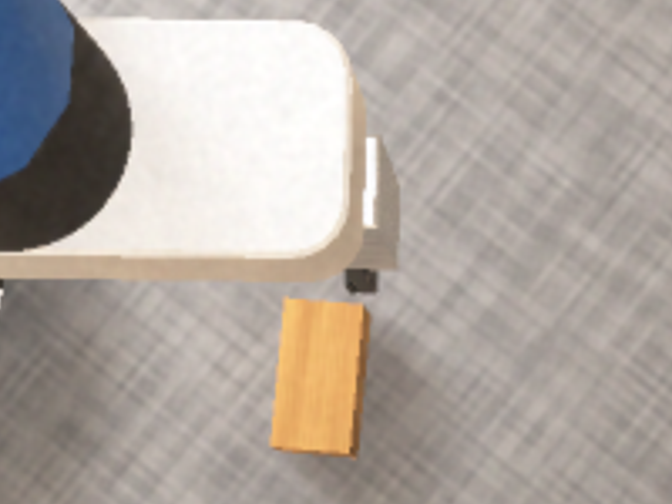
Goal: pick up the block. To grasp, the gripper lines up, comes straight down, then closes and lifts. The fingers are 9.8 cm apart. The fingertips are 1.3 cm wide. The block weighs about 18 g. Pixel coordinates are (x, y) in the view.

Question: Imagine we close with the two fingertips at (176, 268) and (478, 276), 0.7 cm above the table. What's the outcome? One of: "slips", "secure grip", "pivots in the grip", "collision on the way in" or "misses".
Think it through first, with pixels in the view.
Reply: Way in: clear.
Between the pads: nothing. They close 0.5 cm to the side of it.
Answer: misses
